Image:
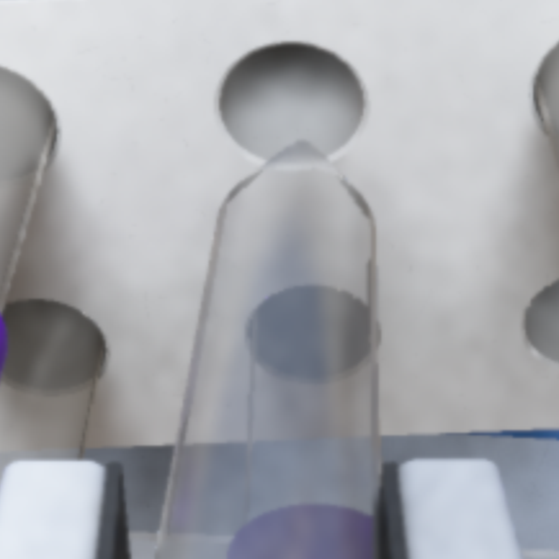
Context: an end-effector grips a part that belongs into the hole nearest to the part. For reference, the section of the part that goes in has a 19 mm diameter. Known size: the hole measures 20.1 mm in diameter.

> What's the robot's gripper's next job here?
Swing the part's tail end 2.7 degrees right and 3.7 degrees to the far side, pivoting on its leading end. Move the part 1.5 mm left and 0.5 mm to the near side. Then push it straight in.
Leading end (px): (302, 155)
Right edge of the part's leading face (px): (320, 156)
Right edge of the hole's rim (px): (364, 108)
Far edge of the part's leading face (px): (302, 171)
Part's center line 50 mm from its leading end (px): (278, 435)
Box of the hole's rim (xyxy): [218, 45, 364, 166]
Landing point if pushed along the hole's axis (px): (302, 111)
